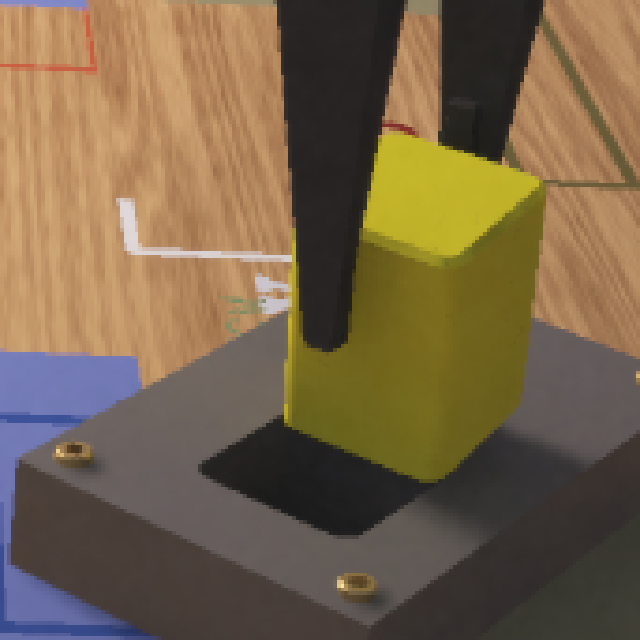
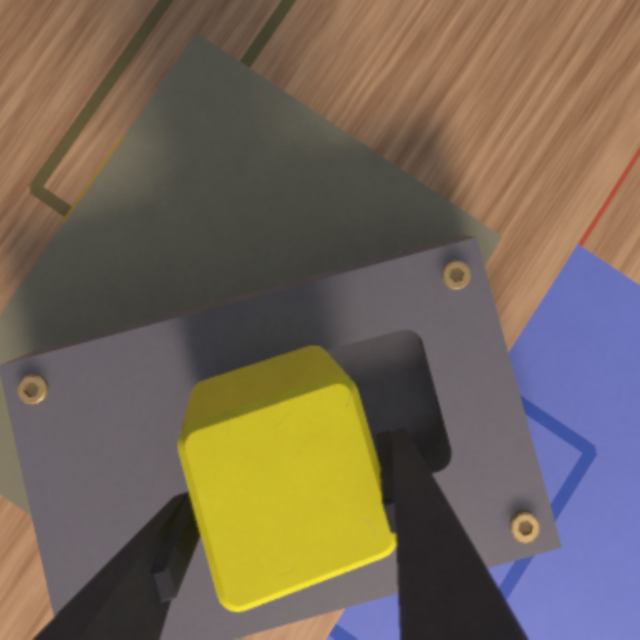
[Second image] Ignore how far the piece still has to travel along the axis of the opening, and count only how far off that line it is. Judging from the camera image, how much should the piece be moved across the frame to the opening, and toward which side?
16.3 mm toward the right
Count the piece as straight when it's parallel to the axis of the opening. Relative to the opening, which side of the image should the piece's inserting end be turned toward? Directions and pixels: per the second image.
Right
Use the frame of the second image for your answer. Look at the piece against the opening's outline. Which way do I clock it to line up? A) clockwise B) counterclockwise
A
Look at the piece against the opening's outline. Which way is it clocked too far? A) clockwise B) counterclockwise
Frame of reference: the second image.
B
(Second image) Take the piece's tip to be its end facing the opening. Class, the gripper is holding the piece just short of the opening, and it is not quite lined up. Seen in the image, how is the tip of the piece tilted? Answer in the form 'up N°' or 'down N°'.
down 2.0°
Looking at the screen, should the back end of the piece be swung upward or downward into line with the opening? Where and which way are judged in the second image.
downward
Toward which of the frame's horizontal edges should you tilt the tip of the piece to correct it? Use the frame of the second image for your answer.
Toward the top edge
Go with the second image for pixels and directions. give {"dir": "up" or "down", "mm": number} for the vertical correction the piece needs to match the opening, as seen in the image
{"dir": "up", "mm": 2.3}
